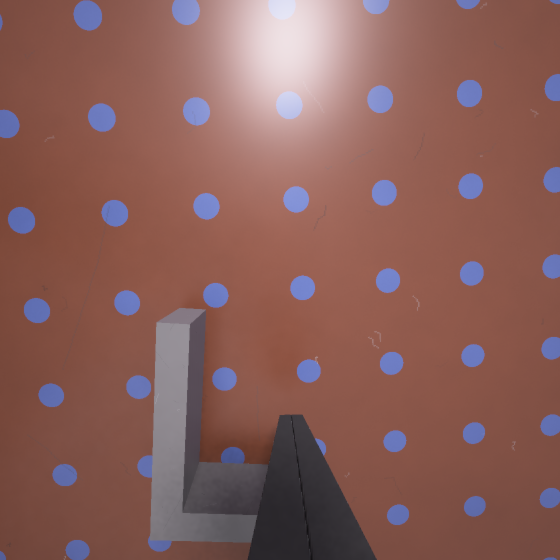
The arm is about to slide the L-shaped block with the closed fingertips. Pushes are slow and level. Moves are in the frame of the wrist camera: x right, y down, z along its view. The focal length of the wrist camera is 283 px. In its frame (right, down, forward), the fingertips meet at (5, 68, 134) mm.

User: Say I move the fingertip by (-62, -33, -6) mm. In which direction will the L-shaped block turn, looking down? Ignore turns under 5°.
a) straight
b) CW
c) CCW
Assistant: c
